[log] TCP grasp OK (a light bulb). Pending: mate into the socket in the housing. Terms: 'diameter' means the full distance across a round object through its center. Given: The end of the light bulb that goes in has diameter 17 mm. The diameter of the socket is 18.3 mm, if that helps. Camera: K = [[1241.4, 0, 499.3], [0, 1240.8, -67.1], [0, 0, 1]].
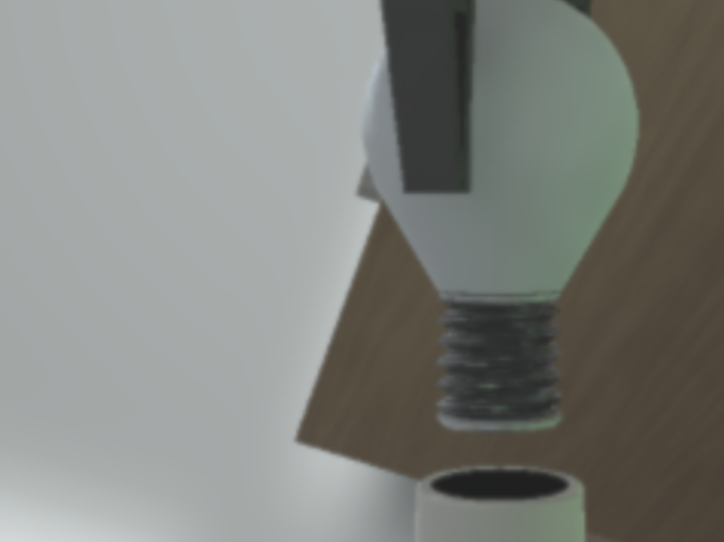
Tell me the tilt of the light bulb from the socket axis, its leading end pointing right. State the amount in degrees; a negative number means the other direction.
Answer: 0

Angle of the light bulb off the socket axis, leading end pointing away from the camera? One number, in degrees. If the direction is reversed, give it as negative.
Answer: 0
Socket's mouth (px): (499, 484)
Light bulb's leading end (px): (499, 421)
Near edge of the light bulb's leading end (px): (499, 432)
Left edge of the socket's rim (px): (430, 484)
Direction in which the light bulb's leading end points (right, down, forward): [0.00, 0.98, -0.20]
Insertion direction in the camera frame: [0.00, 0.98, -0.20]
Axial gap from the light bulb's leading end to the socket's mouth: 7.7 mm
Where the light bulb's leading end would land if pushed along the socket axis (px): (499, 484)
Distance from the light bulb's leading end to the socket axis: 0.0 mm
